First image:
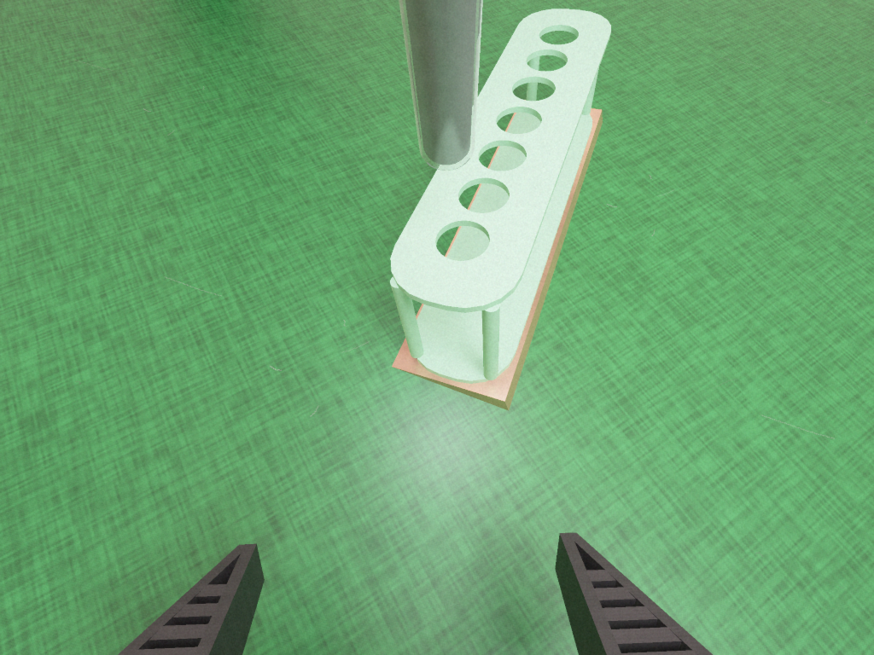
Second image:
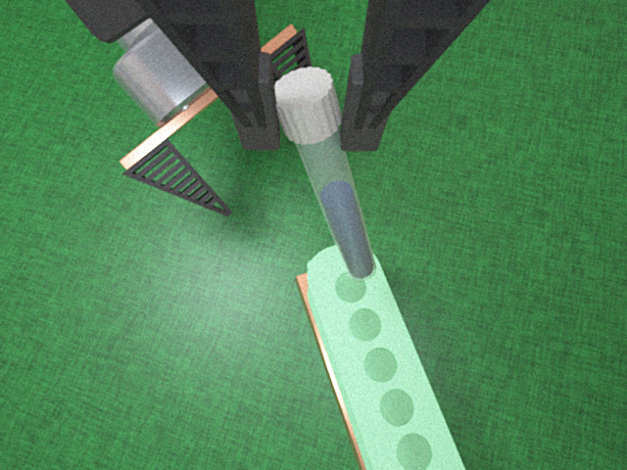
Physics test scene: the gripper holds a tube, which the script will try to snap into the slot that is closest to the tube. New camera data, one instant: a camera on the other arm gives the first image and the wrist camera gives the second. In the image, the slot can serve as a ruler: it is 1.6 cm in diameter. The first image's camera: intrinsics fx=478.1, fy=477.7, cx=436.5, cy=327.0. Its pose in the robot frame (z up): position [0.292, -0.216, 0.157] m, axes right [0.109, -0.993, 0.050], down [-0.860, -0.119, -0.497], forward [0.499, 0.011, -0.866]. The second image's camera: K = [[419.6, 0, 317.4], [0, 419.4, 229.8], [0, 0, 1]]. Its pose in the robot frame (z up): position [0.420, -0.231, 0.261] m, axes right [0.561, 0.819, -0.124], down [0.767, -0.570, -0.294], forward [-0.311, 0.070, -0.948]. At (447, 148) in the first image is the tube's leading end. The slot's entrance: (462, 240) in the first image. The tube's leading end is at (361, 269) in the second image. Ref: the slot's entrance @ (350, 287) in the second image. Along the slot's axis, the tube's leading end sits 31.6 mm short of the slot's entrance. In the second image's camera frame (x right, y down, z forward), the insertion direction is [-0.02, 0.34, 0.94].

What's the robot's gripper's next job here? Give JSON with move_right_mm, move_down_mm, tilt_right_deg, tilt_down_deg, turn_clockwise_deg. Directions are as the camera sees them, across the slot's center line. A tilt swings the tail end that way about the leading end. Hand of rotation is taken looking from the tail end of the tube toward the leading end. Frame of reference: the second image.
{"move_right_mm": -1.9, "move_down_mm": 1.1, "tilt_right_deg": 15, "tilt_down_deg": 14, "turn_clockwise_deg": 0}
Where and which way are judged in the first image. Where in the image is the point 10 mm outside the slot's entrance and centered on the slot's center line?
(460, 215)
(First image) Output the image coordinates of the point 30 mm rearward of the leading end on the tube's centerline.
(443, 50)
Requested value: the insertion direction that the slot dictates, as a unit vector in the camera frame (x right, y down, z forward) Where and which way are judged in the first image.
[0.09, 0.54, 0.83]
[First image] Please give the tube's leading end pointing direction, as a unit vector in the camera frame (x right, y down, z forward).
[0.04, 0.21, 0.98]
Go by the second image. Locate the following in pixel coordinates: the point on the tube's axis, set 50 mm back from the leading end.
(338, 199)
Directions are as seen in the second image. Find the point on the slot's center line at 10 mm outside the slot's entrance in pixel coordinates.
(352, 282)
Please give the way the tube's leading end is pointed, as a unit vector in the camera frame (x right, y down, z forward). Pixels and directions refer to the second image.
[0.24, 0.55, 0.80]
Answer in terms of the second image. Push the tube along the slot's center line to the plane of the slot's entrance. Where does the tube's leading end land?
(354, 285)
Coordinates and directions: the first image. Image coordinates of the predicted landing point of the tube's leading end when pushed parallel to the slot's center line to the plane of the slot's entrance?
(455, 239)
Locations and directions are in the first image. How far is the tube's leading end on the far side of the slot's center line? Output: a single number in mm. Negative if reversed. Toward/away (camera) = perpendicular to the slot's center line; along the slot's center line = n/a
0
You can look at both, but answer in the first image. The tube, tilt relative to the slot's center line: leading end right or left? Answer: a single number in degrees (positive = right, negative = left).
-2
